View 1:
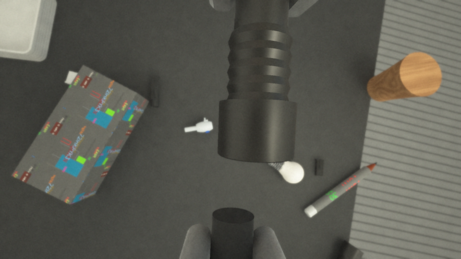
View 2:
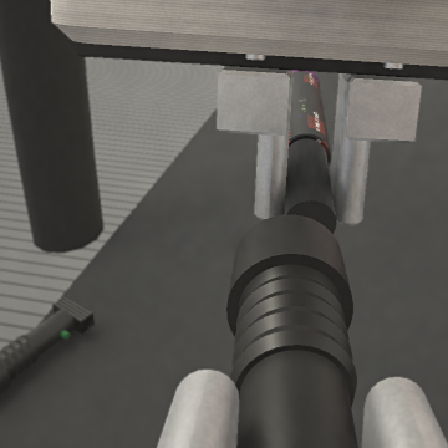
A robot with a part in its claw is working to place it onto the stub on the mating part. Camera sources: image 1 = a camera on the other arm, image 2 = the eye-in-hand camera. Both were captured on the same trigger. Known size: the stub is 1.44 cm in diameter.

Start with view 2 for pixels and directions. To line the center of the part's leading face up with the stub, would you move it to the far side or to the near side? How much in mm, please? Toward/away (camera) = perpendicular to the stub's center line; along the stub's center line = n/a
3.1 mm to the far side

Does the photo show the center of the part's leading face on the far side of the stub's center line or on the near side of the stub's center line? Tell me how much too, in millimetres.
3.1 mm to the near side

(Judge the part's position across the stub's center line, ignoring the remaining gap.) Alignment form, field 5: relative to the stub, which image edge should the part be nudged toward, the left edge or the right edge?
Right edge

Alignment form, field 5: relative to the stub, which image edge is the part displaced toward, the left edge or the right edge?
Left edge

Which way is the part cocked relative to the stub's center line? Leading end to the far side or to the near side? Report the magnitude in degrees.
6° to the far side

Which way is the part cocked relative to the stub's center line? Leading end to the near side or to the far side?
Far side
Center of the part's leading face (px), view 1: (254, 154)
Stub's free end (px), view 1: (233, 214)
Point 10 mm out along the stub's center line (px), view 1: (234, 185)
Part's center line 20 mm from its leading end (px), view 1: (257, 95)
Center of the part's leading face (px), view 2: (288, 263)
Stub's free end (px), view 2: (310, 223)
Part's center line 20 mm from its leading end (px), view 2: (290, 319)
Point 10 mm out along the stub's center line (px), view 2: (311, 245)
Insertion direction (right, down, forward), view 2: [-0.02, -0.35, 0.93]
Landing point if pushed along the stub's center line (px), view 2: (288, 214)
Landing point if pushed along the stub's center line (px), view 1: (252, 218)

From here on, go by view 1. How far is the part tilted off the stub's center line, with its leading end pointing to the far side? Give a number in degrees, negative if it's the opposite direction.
+7

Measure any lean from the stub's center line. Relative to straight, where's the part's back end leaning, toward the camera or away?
It's leaning toward the camera.
